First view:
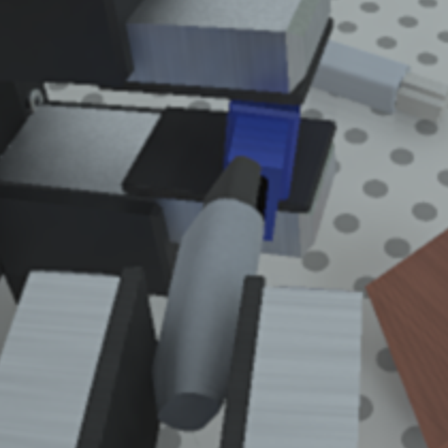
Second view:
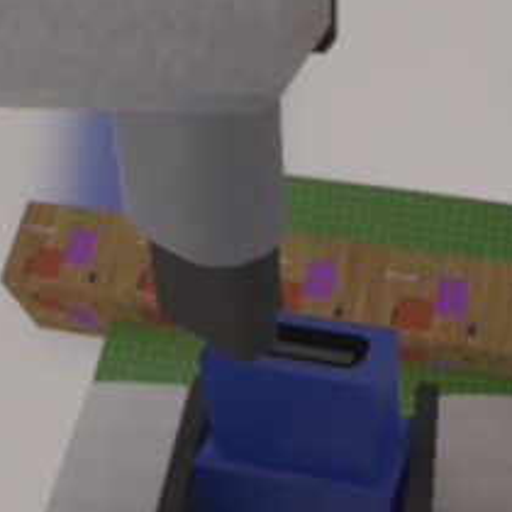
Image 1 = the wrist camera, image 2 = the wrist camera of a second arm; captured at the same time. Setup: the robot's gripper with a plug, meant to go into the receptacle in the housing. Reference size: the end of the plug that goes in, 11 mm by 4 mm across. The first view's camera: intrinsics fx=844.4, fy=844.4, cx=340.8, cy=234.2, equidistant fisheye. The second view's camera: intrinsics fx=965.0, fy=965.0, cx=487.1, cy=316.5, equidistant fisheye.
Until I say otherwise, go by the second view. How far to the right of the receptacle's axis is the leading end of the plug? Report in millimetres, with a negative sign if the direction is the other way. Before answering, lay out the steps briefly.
Tip at [216, 326], receptacle at [298, 342]
Gap along the axis ≈ 2.5 mm
Pushed straight in, it lands at [220, 351]
Its miss has a component of 78.7 px to the left
Scale that way ≈ 12.65 px/mm
Offset = 78.7 / 12.65 = 6.2 mm
So: -6.2
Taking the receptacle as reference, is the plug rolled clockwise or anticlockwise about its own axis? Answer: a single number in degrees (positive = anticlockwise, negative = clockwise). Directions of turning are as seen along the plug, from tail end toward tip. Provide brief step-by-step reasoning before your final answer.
Across its tip, its midline runs from [197, 338] to [235, 314]
Matched to the receptacle, that would run from [206, 342] to [226, 311]
So it's rolled about 24° clockwise
So: -24
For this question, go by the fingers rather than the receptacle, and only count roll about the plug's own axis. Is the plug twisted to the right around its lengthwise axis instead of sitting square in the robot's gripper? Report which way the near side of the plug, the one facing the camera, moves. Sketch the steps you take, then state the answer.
Across its tip, its midline runs from [197, 338] to [235, 314]
Square in the fingers, that would run from [209, 342] to [224, 310]
So it's rolled about 30° to the left
So: No
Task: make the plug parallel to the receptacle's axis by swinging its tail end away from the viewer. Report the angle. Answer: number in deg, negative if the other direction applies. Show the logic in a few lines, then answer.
If it were straight, the plug would be seen about 54° from end-on
It's seen about 53° from end-on
Its tail end leans 54 - 53 = 1° toward the viewer, so its tip points away from the viewer
So: 1
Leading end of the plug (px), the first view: [232, 183]
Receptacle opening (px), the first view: [251, 203]
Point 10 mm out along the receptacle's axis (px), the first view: [242, 255]
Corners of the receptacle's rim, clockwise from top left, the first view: [238, 171], [270, 175], [263, 233], [233, 229]
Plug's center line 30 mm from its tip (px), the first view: [196, 369]
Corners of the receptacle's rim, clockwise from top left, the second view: [242, 316], [374, 336], [359, 370], [222, 347]
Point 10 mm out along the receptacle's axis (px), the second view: [290, 233]
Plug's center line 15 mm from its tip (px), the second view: [197, 150]
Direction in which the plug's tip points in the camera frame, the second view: [-0.07, 0.80, 0.60]
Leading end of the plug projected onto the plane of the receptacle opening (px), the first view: [234, 170]
